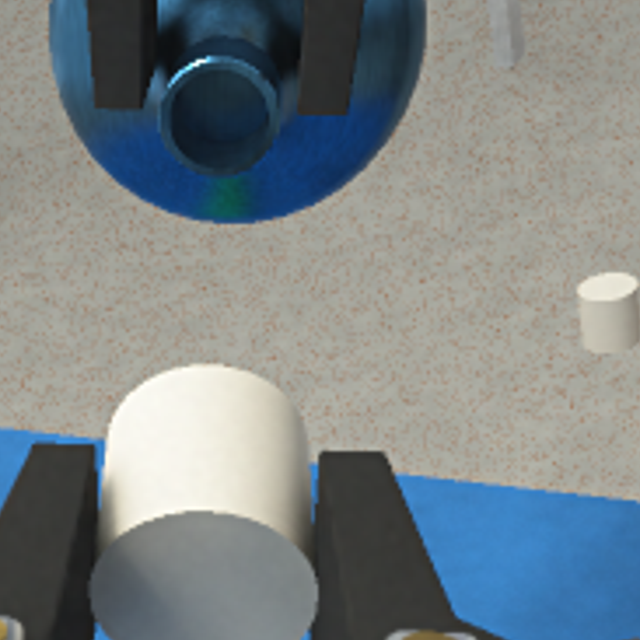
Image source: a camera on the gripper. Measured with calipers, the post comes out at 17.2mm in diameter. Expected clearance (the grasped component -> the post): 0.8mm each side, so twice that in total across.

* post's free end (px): (218, 120)
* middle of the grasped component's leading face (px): (207, 447)
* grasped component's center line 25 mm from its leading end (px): (202, 595)
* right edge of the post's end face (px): (279, 128)
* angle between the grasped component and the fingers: 15°
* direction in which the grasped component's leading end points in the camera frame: [0.08, -0.64, 0.76]
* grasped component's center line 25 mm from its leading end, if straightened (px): (191, 572)
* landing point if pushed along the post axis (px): (230, 270)
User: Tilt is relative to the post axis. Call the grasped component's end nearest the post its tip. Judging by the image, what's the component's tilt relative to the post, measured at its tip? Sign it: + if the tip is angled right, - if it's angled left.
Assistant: -4°
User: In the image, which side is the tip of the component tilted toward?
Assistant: Left
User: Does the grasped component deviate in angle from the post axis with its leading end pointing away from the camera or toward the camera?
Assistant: toward
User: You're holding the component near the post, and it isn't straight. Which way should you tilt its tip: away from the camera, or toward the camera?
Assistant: away
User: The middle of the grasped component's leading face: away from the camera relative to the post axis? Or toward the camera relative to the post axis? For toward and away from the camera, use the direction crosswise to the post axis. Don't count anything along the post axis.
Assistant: away
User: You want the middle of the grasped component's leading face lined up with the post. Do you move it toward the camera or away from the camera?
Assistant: toward
